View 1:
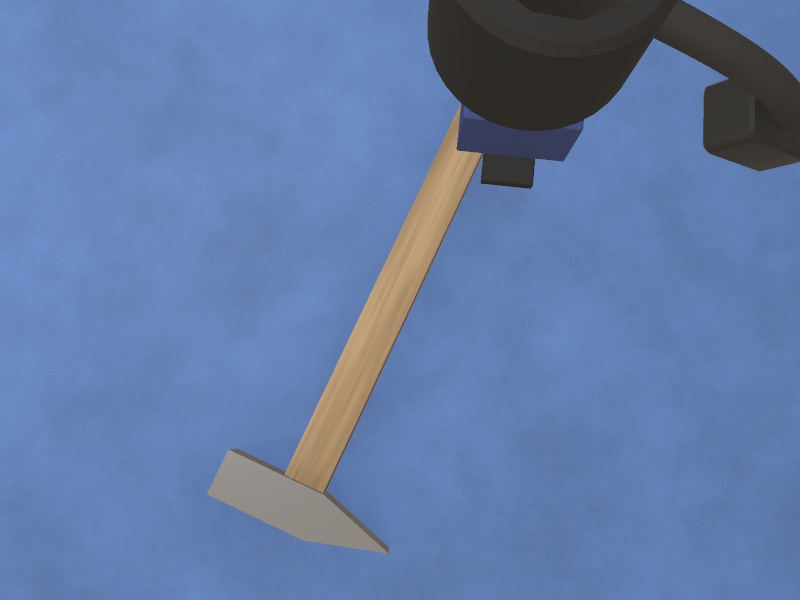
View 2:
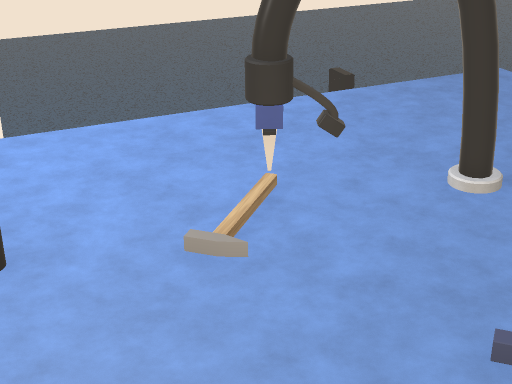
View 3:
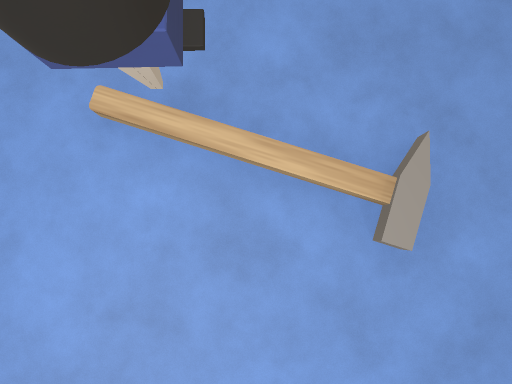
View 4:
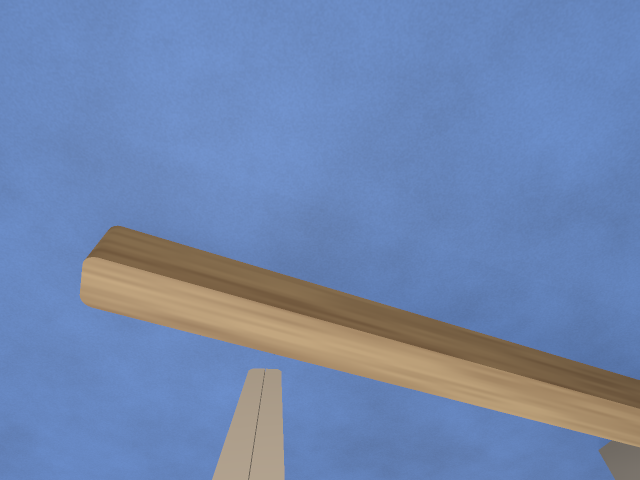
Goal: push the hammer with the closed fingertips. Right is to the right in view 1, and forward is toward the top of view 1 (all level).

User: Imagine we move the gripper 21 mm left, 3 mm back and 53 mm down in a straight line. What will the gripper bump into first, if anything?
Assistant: The hammer
